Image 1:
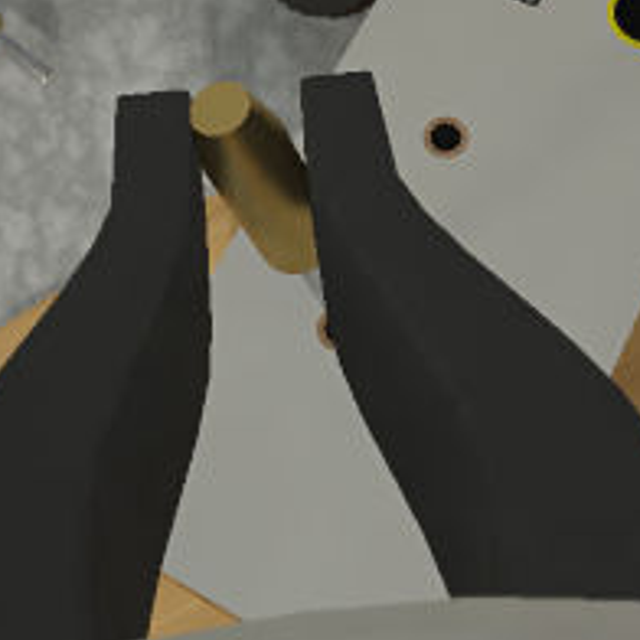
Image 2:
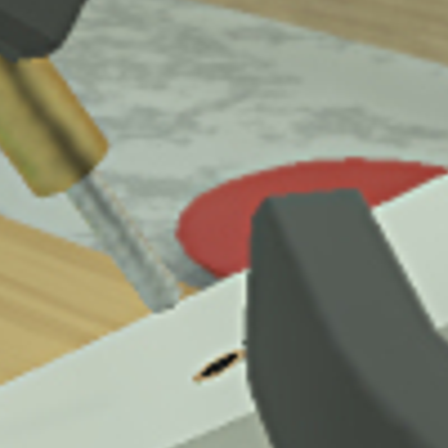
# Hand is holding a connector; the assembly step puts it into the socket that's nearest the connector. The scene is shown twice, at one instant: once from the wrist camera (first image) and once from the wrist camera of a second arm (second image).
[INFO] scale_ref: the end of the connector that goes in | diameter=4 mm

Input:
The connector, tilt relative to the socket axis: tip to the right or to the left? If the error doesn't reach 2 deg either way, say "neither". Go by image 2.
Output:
Right
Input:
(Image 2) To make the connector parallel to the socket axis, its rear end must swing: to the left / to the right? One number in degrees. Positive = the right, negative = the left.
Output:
+5.1
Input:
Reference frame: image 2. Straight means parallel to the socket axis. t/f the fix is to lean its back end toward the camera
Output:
false
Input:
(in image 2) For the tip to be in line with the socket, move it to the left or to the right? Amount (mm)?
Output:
Right, 1.4 mm
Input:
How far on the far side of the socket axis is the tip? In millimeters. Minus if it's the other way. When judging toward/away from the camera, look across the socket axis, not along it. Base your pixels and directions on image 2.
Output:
-0.3
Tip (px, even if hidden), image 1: (335, 298)
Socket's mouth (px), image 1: (340, 328)
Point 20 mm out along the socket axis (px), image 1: (329, 282)
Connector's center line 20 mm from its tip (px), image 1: (293, 228)
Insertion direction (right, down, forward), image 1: [0.06, 0.42, 0.90]
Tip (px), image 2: (168, 304)
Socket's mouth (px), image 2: (219, 365)
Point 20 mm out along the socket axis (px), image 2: (125, 200)
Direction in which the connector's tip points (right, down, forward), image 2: [0.57, 0.75, 0.33]
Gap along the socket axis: 8.5 mm
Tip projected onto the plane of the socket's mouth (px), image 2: (208, 373)
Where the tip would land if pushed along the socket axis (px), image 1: (340, 317)
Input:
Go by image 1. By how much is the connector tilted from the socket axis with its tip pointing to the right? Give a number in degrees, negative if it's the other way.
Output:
+8.0
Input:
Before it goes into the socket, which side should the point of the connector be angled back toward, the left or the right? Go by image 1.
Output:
It should be angled back toward the left.
